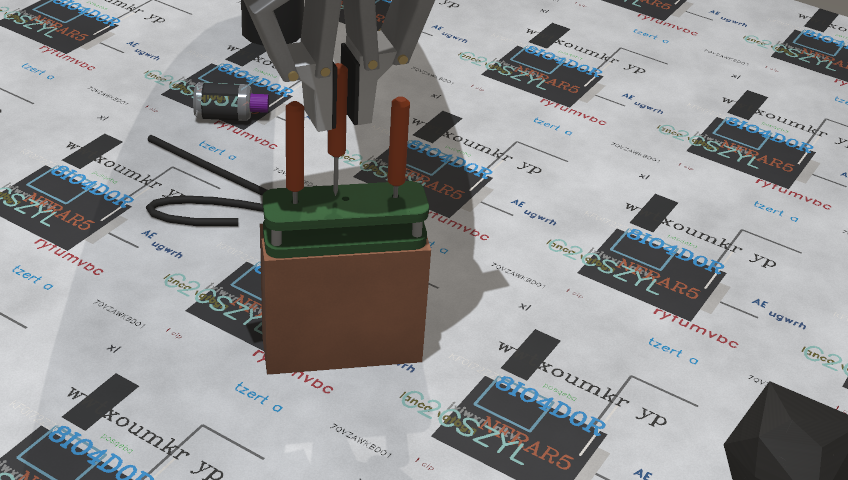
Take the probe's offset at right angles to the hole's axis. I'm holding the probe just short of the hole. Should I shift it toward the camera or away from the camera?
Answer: I should shift it away from the camera.
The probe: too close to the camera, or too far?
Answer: Too close
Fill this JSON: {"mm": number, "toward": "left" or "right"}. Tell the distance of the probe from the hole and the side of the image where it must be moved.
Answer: {"mm": 5.1, "toward": "right"}
